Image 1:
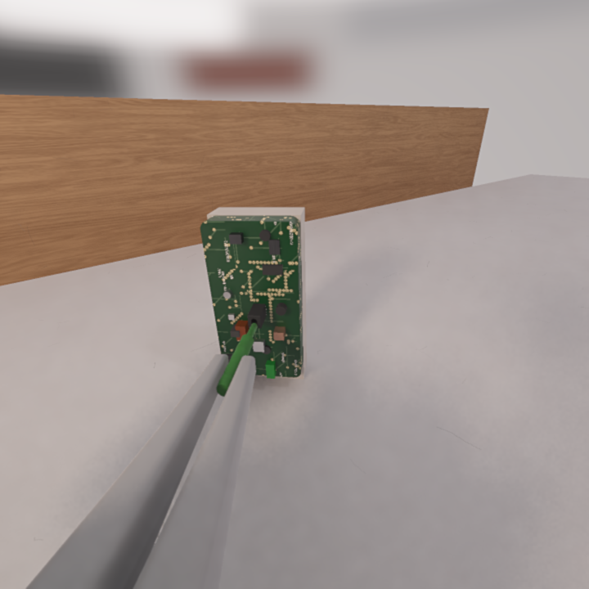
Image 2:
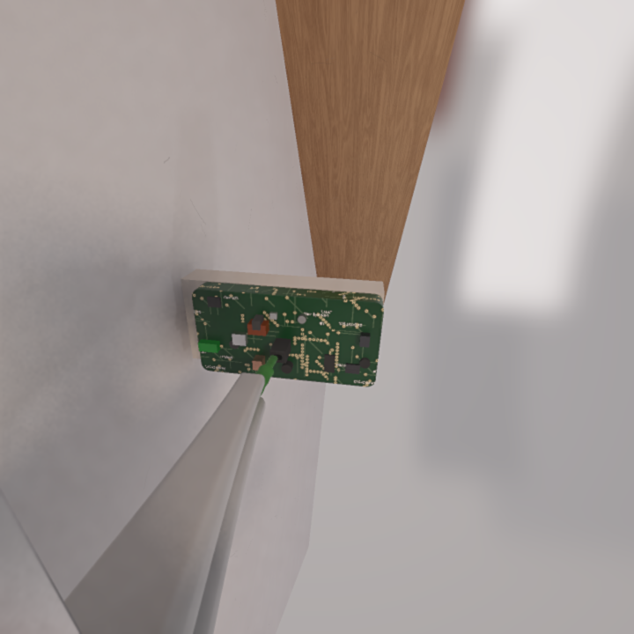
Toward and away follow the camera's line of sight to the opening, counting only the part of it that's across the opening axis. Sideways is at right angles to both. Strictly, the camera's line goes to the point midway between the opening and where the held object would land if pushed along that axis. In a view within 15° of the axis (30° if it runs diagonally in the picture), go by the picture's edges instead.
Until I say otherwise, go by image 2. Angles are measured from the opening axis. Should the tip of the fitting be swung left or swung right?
It should be swung left.
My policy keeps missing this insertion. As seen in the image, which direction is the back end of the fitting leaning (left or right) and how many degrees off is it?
Left, 3 degrees
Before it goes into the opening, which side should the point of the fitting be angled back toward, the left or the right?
It should be angled back toward the left.
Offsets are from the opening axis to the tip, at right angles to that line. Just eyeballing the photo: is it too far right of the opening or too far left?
It's too far left.
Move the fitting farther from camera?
No
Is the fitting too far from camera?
Yes
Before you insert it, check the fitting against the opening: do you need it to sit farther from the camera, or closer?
Closer
